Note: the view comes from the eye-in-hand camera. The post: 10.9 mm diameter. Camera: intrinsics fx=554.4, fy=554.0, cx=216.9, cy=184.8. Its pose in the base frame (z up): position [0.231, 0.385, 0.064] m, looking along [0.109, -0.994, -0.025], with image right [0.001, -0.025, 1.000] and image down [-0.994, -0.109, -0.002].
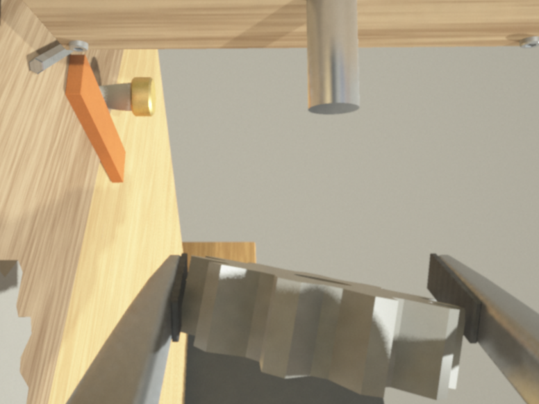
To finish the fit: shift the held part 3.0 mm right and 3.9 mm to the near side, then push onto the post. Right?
Not yet. Swing the held part's back end 10° right, pivoting on its leading end. Then make that move, and push it straight on.
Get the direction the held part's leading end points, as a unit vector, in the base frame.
[0.98, 0.01, 0.18]
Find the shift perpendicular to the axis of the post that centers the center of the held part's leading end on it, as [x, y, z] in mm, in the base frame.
[-0.1, 4.4, 2.3]
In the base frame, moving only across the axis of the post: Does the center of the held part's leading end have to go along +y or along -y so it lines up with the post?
+y
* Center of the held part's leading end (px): (322, 279)
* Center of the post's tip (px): (333, 108)
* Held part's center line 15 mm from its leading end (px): (311, 348)
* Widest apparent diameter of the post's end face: 51 px
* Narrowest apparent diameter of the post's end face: 11 px
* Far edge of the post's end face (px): (333, 114)
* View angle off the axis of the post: 77°
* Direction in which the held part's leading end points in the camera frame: [0.18, -0.98, 0.09]
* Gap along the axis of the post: 36.9 mm
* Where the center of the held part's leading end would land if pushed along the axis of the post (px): (319, 113)
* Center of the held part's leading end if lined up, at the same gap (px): (337, 281)
